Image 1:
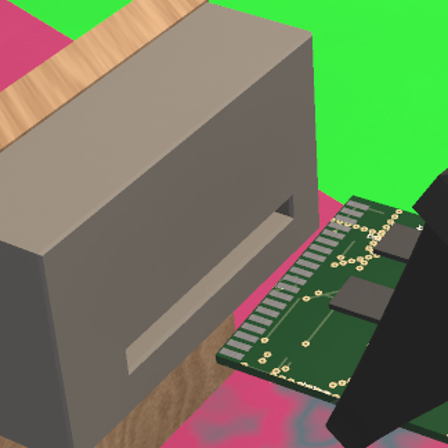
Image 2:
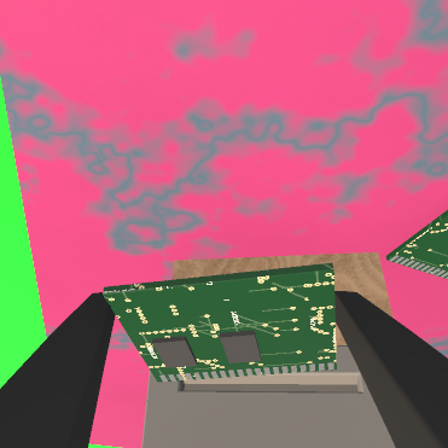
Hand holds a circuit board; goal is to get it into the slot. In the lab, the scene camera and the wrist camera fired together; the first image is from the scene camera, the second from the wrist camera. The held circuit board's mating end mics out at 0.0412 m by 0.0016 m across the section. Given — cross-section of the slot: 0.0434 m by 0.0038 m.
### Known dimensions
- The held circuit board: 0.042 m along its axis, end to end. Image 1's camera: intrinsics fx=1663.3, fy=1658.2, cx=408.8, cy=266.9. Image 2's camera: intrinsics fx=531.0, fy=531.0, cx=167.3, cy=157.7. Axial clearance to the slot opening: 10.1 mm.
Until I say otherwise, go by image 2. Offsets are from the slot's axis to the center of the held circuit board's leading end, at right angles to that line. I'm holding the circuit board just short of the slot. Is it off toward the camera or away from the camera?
It's off toward the camera.
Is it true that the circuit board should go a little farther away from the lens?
Yes
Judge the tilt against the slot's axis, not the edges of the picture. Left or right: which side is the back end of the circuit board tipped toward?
Left
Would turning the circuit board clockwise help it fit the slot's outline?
Yes.
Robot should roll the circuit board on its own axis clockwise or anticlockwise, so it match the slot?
clockwise
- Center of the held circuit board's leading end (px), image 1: (287, 274)
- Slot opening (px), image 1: (215, 279)
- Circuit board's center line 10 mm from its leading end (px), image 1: (345, 293)
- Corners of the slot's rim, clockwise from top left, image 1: (128, 350), (291, 198), (292, 217), (130, 370)
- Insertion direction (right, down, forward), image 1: [-0.87, -0.30, 0.39]
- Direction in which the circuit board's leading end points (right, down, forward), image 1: [-0.89, -0.28, 0.36]
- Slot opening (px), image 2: (267, 382)
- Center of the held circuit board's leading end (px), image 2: (244, 373)
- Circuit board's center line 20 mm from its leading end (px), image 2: (231, 333)
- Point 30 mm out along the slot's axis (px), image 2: (257, 325)
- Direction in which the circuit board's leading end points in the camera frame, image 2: [0.23, 0.68, 0.69]
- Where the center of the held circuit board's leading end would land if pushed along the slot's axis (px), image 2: (248, 389)
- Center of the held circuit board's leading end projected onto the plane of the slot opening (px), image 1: (231, 254)
